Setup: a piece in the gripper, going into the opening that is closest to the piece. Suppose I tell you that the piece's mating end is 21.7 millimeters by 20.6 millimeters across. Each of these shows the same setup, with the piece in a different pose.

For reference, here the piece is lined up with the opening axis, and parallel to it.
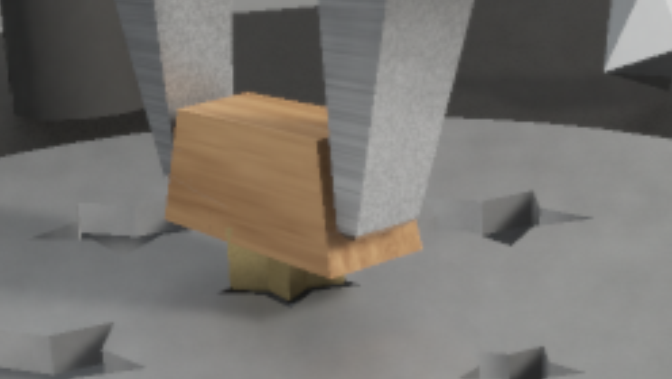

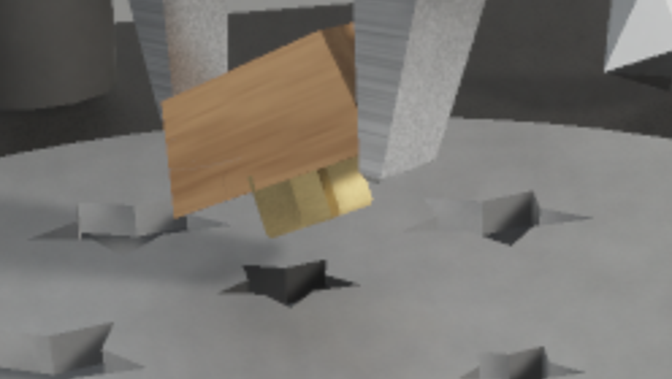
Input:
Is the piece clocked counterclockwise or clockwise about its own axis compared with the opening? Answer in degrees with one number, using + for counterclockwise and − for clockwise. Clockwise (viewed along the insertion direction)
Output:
15

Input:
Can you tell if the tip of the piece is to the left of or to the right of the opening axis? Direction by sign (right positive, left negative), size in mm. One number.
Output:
6

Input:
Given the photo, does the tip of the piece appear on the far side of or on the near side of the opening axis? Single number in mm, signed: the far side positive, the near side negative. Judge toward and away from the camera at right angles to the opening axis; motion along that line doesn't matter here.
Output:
6

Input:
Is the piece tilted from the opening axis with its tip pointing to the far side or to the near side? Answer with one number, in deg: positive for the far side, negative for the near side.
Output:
-16
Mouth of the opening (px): (286, 281)
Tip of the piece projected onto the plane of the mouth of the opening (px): (317, 269)

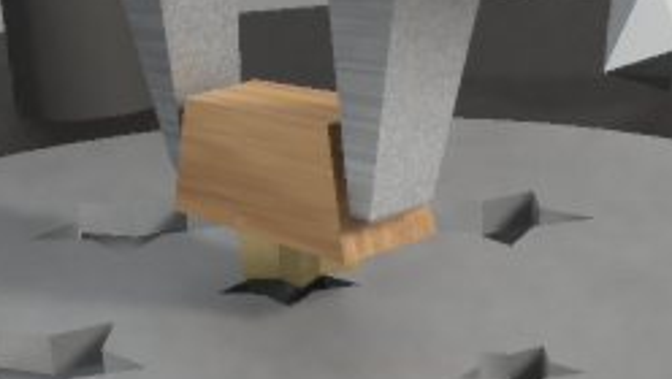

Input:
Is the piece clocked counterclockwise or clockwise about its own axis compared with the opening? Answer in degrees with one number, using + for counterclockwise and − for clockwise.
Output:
0

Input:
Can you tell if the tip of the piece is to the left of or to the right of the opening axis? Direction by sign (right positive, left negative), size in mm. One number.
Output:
2

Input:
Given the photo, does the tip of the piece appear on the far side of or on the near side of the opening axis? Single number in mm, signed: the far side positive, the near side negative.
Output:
-1

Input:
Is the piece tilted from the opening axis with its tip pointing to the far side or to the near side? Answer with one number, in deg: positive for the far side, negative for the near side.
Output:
0
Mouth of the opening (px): (286, 281)
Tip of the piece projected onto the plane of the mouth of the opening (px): (299, 282)

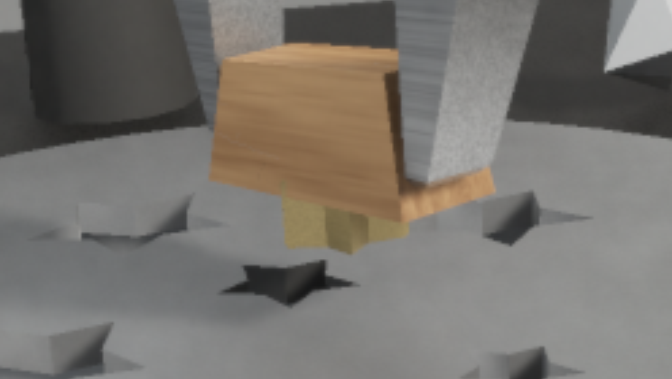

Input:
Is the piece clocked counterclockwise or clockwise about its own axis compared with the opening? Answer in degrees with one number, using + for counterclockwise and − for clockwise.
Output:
2

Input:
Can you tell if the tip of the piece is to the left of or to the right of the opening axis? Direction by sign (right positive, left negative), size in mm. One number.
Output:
11

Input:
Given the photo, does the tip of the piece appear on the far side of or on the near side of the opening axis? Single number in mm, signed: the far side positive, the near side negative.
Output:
-10

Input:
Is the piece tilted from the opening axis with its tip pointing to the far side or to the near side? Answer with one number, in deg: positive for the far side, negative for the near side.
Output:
-1
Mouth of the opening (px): (286, 281)
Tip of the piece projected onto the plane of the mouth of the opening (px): (346, 297)

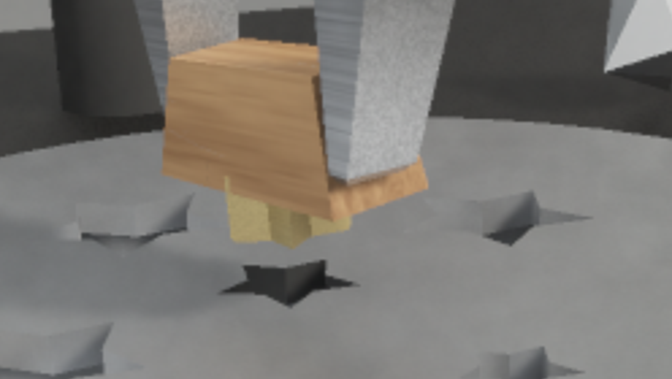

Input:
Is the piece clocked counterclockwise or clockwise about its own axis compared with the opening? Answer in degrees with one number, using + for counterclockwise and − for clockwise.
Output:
0

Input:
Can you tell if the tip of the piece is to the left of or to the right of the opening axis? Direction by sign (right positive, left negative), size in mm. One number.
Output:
1

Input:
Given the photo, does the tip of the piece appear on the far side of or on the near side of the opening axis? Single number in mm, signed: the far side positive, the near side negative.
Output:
-5

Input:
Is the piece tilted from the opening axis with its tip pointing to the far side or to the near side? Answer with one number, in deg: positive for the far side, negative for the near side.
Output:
0
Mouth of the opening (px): (286, 281)
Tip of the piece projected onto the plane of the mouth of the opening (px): (293, 290)
